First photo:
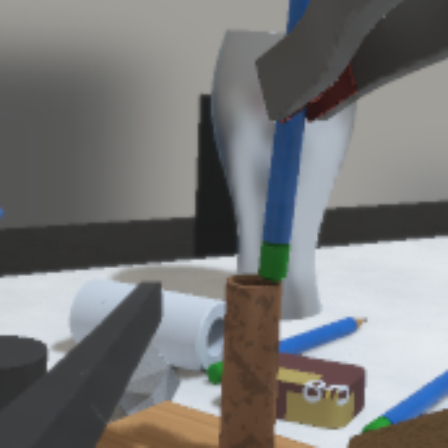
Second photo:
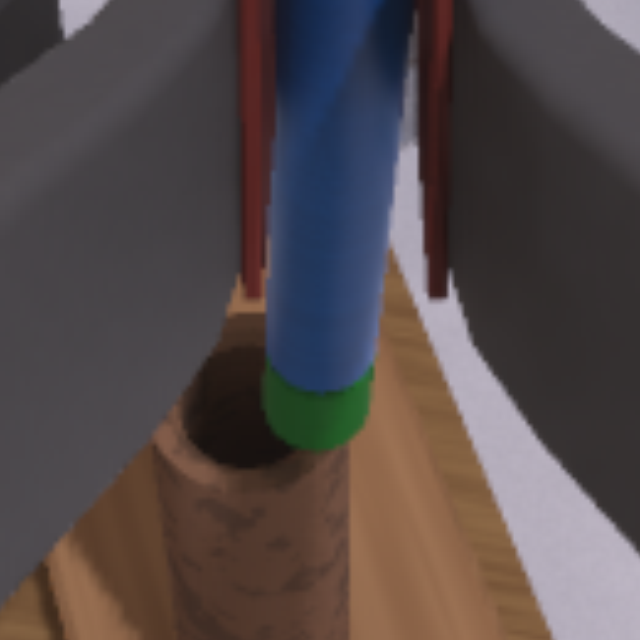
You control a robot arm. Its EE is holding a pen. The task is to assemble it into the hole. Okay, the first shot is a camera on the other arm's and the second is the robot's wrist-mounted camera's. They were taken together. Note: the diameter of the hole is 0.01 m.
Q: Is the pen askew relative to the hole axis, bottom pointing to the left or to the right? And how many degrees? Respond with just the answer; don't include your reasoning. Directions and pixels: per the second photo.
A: 2° left
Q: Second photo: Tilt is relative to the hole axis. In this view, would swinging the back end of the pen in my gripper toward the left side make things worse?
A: No
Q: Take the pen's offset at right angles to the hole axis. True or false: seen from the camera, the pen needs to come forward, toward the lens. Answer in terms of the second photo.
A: False
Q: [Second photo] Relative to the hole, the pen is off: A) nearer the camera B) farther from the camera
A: A
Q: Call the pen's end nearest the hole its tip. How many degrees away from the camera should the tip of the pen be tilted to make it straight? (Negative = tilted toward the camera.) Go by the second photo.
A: -4°
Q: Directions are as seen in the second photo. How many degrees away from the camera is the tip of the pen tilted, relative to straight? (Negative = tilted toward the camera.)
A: 4°
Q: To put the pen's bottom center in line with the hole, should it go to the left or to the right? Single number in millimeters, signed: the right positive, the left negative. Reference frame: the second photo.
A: -4.8
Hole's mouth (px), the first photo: [254, 280]
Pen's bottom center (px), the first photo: [271, 278]
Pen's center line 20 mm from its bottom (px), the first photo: [280, 202]
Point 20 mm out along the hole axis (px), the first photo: [258, 203]
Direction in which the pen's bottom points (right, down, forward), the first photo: [-0.13, 0.98, 0.15]
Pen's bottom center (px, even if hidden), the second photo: [316, 407]
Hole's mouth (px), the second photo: [248, 399]
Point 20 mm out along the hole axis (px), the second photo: [239, 245]
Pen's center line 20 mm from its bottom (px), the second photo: [326, 269]
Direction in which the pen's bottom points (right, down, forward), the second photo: [-0.06, 0.62, 0.79]
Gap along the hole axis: 0.3 mm
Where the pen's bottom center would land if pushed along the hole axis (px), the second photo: [316, 410]
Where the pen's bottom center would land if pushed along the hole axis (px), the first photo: [271, 279]
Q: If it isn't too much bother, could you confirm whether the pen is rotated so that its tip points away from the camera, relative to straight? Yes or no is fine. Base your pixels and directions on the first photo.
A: Yes
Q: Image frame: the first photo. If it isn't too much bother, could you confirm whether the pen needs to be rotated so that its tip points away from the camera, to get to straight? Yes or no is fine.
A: No
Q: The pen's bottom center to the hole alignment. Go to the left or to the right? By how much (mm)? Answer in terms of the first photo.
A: 4.5 mm left
